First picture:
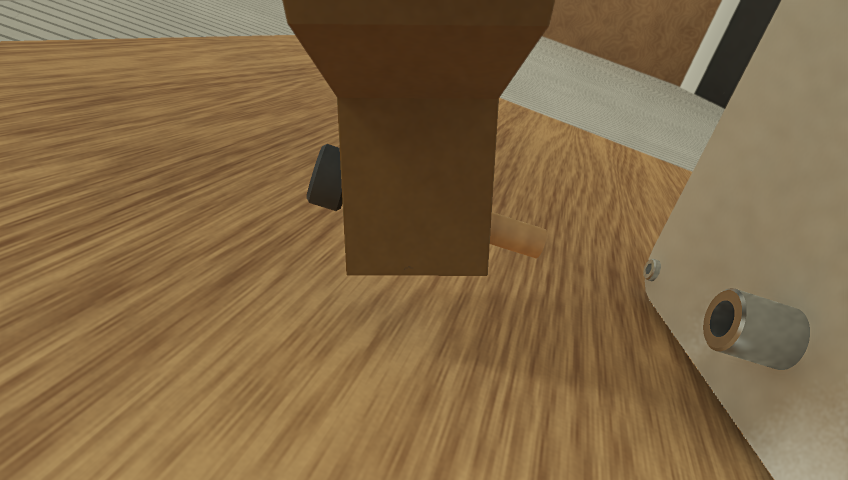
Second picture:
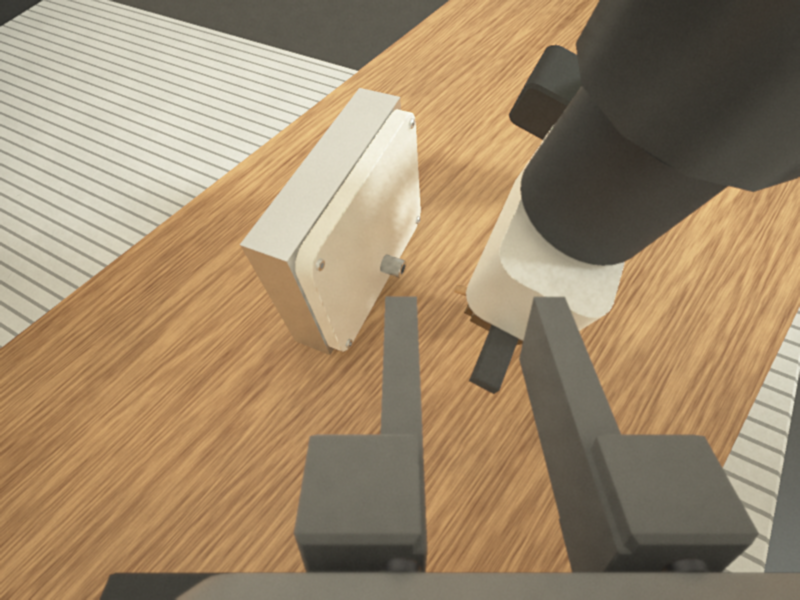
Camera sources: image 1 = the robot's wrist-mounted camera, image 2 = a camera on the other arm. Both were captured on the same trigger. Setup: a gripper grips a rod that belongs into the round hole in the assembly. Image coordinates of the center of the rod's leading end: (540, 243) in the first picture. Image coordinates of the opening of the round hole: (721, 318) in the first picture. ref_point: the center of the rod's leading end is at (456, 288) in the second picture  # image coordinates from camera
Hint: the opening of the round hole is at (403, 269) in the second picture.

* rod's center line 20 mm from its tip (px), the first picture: (401, 199)
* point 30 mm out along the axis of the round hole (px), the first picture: (525, 257)
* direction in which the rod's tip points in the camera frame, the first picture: [0.95, 0.29, 0.13]
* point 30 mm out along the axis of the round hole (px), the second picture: (460, 288)
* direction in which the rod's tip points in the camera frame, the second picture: [-0.91, -0.32, 0.28]
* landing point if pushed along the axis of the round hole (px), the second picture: (401, 269)
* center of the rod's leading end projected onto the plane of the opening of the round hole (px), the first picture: (722, 301)
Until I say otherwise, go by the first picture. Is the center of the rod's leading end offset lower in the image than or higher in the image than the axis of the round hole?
higher
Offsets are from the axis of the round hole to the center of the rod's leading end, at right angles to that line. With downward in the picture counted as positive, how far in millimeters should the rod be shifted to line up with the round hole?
+2.4 mm
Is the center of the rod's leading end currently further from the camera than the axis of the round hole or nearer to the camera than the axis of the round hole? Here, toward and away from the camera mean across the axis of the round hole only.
further
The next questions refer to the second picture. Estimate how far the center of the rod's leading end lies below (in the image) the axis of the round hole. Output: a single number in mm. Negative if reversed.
0.5
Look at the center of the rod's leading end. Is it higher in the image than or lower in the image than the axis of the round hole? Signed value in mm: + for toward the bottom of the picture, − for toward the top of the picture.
0.5
